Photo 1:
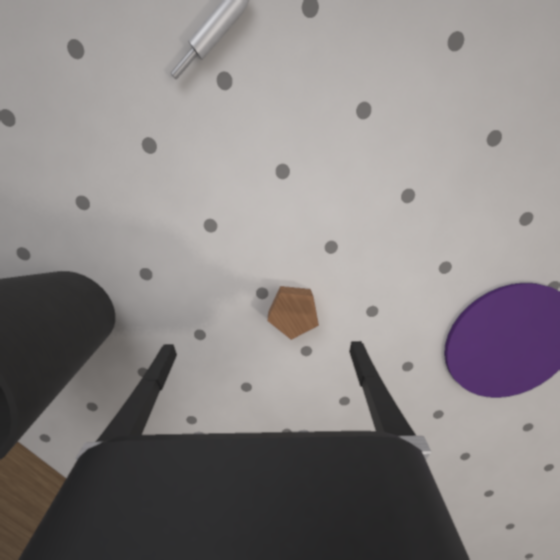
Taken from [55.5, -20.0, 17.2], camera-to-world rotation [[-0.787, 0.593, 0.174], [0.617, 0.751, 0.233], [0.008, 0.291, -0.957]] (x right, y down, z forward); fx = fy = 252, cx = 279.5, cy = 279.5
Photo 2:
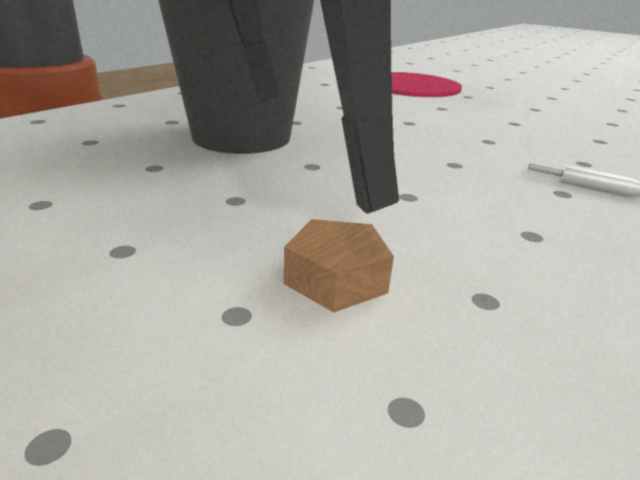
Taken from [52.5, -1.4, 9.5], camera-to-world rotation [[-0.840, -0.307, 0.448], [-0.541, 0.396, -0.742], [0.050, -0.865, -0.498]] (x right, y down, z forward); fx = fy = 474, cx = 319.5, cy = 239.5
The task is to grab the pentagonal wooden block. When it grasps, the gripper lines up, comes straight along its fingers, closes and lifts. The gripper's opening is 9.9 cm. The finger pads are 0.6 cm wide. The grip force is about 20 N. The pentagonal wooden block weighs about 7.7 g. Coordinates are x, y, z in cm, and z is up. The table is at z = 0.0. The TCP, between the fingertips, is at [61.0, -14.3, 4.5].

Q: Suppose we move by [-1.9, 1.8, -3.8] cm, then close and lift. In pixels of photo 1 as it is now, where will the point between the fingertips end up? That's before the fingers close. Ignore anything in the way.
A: [302, 322]

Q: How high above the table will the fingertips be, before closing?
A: 0.8 cm

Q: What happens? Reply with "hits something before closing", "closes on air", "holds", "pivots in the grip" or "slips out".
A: holds

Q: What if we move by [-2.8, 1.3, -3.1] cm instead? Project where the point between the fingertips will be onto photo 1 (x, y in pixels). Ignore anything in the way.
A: [309, 313]
